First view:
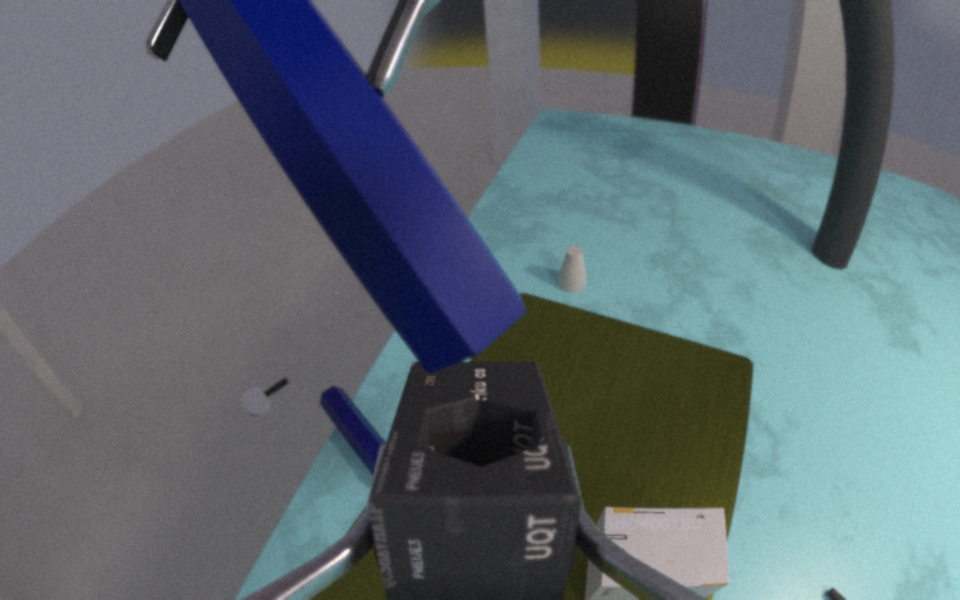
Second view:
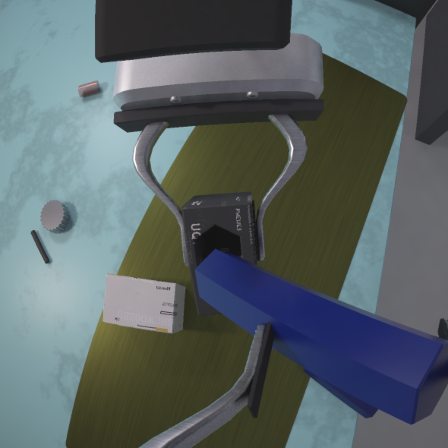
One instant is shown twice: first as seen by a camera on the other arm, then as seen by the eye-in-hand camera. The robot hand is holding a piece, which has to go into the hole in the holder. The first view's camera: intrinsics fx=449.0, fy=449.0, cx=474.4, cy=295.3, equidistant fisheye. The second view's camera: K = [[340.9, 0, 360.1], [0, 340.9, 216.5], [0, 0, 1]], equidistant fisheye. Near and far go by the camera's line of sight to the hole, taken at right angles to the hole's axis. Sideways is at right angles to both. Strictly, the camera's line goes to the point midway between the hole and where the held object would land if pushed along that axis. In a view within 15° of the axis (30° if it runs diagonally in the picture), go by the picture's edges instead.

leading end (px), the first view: (477,334)
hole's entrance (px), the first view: (480,426)
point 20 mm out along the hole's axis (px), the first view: (481,319)
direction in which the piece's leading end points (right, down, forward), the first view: [0.56, 0.81, 0.17]
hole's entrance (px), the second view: (218,251)
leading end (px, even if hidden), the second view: (218,275)
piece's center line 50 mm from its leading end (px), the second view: (306,324)
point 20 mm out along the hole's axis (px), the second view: (214,267)
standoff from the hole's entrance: 15.7 mm
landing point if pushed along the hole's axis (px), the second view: (220,262)
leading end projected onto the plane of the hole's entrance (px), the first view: (477,412)
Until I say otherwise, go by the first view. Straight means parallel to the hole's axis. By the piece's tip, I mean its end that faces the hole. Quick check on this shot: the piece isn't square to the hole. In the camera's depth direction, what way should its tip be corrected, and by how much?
Away from the camera, 2°
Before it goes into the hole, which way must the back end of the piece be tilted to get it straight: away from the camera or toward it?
The back end must be tilted 2° toward the camera.
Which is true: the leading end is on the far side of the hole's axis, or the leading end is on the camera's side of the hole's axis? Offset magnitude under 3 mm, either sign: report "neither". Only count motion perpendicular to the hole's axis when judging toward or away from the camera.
far side
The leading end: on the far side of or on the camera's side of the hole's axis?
far side
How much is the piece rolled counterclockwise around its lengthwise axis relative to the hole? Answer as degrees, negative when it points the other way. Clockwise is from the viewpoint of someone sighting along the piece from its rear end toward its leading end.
0
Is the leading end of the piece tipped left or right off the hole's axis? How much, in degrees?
right, 34°
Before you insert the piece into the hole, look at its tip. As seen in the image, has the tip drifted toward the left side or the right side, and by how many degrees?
The right side, 34 degrees
